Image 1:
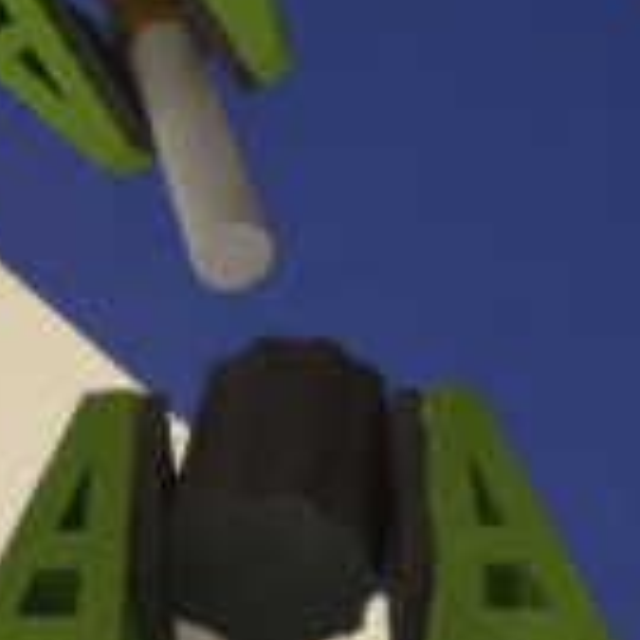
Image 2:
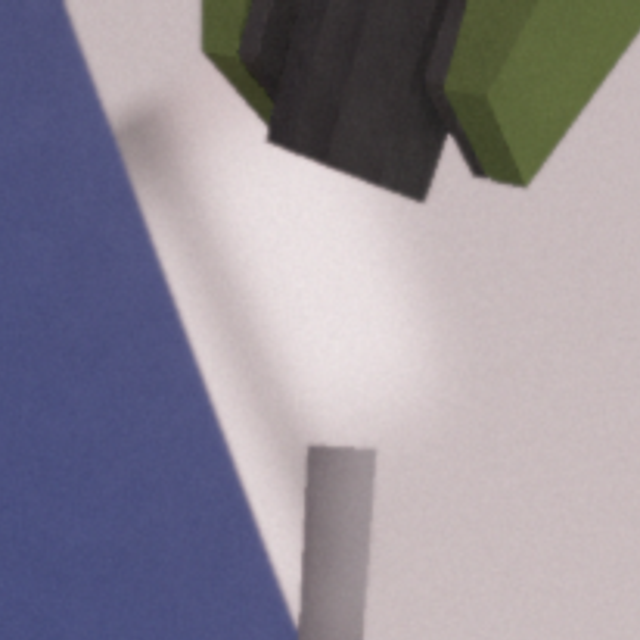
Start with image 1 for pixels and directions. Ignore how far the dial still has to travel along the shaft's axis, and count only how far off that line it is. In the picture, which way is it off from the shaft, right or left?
right
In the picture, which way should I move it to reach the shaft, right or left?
left
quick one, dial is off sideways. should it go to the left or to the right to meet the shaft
to the left
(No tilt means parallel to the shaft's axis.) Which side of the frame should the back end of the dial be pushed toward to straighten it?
Right
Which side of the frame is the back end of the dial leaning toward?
Left
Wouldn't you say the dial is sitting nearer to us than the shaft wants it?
Yes
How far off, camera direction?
2.5 mm too close to the camera.
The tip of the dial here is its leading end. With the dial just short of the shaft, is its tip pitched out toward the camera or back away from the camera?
Back away from the camera
